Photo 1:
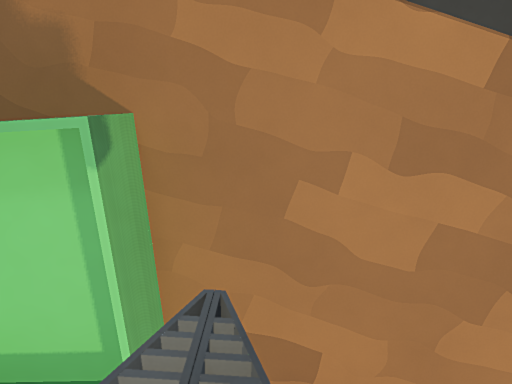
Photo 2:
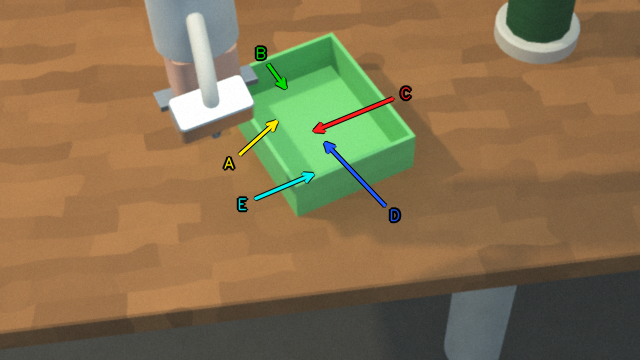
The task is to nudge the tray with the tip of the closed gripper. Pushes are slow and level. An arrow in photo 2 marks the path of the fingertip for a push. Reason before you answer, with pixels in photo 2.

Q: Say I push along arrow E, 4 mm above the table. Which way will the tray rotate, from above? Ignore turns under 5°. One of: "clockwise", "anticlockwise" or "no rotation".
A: Center of mass: (315, 125)
Path: (255, 198) to (312, 174)
Looking along the push, its line passes 46 mm right of the center of mass.
Pushing on the right turns it counterclockwise.
Answer: anticlockwise
